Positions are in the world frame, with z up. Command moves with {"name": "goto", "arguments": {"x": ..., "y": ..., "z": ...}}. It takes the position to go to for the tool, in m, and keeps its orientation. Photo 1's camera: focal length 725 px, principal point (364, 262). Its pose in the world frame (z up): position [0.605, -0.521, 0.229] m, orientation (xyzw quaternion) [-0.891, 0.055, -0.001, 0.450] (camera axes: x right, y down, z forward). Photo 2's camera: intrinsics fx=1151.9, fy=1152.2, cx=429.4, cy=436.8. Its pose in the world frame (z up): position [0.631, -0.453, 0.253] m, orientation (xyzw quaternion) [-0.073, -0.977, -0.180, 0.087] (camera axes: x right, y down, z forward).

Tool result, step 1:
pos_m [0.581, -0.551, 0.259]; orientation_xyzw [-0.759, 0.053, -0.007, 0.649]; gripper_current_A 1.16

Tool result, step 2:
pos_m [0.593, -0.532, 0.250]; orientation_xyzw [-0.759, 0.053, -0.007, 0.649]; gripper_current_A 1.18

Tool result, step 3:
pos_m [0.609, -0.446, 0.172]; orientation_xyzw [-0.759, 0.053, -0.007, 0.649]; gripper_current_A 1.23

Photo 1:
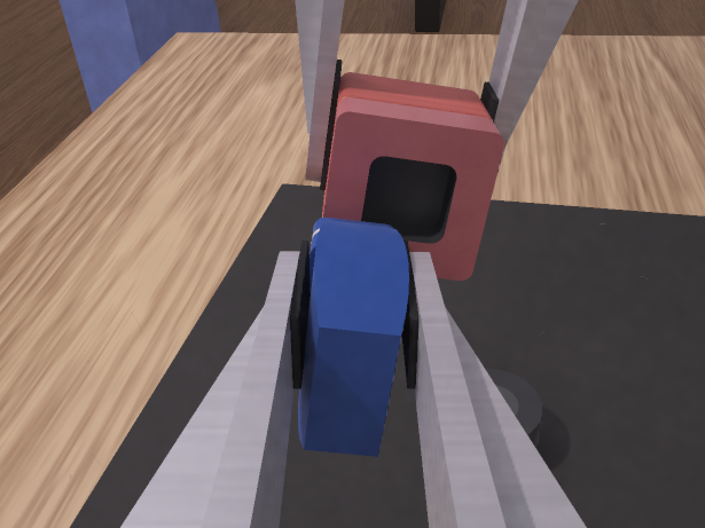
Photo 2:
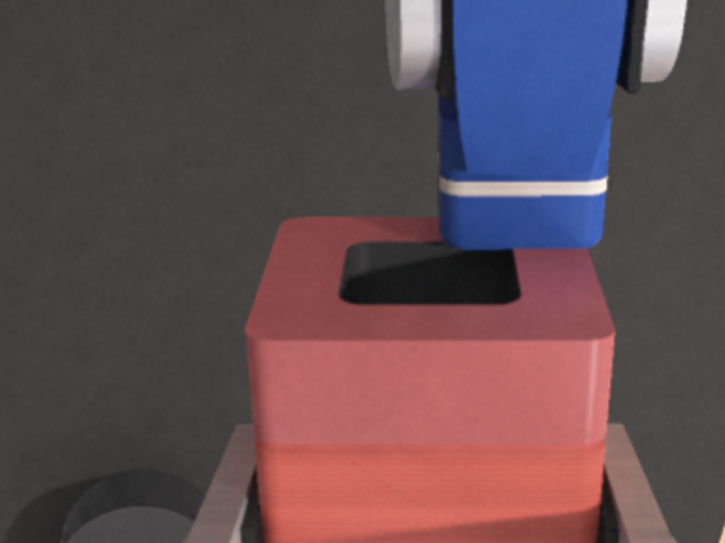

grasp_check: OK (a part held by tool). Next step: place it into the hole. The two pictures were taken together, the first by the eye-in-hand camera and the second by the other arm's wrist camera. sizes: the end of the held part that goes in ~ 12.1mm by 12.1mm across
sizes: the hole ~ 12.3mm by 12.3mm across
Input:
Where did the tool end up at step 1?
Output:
[0.581, -0.551, 0.259]
